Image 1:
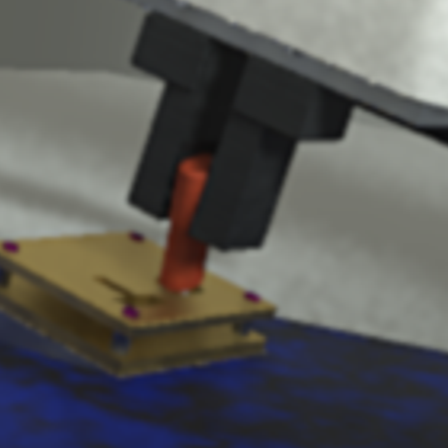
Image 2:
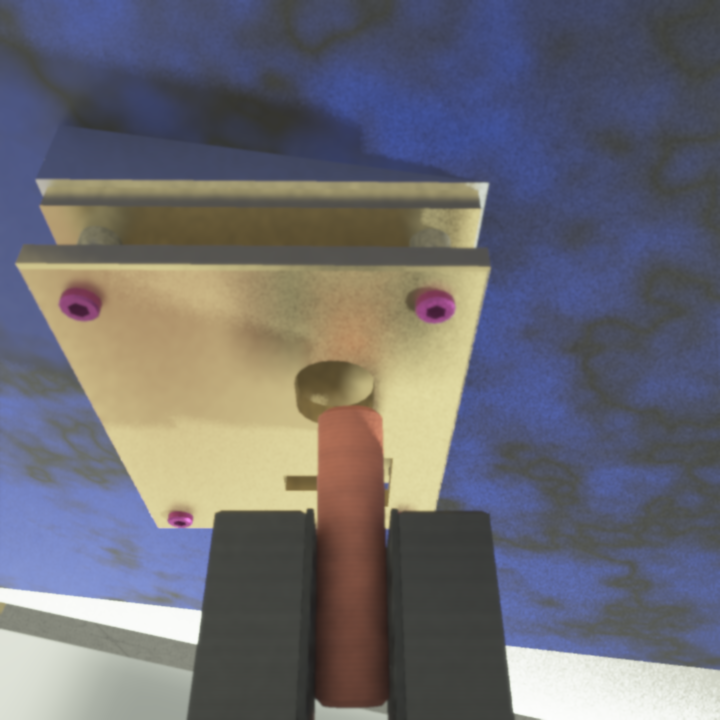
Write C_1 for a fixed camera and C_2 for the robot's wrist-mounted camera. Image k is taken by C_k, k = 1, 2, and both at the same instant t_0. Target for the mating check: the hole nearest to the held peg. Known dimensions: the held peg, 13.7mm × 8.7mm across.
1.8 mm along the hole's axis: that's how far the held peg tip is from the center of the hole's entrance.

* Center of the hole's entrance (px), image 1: (178, 285)
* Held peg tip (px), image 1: (180, 282)
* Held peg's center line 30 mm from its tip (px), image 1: (199, 181)
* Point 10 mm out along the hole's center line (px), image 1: (190, 250)
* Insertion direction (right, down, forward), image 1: [-0.30, 0.94, 0.16]
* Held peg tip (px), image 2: (350, 418)
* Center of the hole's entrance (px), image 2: (334, 395)
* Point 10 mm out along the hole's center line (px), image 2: (333, 460)
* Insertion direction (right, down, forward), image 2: [0.00, -0.80, 0.60]
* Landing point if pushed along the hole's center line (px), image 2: (350, 408)
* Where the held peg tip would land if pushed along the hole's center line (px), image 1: (178, 289)

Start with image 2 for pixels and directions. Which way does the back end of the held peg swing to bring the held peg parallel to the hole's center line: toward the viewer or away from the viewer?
Toward

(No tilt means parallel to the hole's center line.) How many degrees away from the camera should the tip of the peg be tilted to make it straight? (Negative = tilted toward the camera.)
15.4°

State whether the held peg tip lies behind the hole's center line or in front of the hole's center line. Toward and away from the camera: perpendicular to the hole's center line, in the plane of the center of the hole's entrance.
Behind

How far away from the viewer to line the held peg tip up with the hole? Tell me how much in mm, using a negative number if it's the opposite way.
-3.1

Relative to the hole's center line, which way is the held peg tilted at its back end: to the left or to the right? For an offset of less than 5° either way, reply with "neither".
neither
